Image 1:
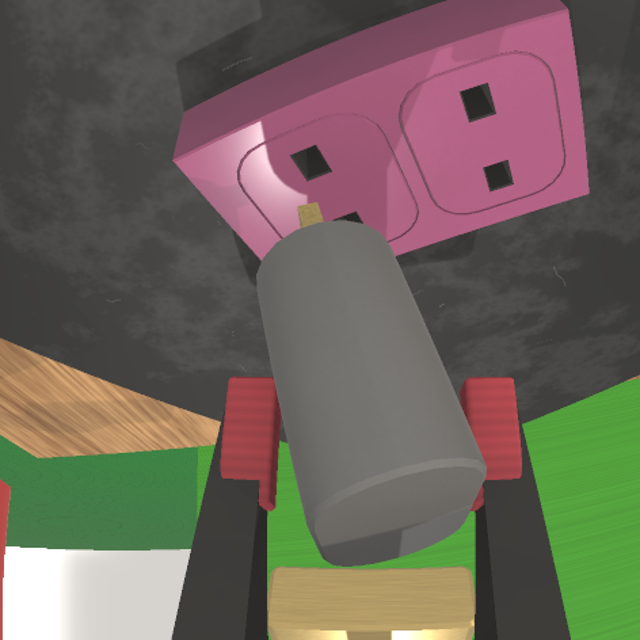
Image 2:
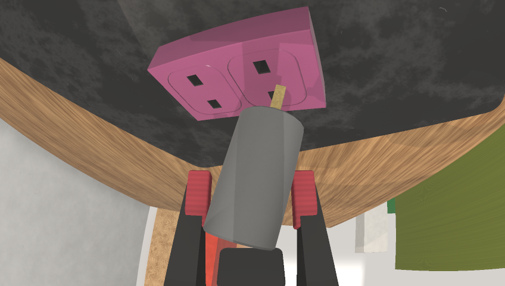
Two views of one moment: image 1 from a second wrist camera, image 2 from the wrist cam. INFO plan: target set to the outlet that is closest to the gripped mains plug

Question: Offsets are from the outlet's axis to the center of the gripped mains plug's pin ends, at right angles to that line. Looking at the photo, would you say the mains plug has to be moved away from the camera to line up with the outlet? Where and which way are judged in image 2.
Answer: Yes
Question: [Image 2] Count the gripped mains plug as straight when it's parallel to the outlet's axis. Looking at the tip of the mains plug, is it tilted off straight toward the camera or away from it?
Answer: Toward
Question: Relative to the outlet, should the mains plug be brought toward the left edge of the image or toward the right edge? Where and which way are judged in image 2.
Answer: It should be brought toward the left edge.
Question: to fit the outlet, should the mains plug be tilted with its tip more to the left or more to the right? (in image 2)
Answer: left
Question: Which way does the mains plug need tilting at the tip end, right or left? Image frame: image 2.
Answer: Left
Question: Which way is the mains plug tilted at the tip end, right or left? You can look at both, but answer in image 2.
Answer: Right
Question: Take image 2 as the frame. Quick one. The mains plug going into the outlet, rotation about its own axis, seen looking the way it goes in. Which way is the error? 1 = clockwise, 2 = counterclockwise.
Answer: 1
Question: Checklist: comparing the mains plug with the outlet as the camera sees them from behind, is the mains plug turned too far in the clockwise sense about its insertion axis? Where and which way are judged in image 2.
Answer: Yes
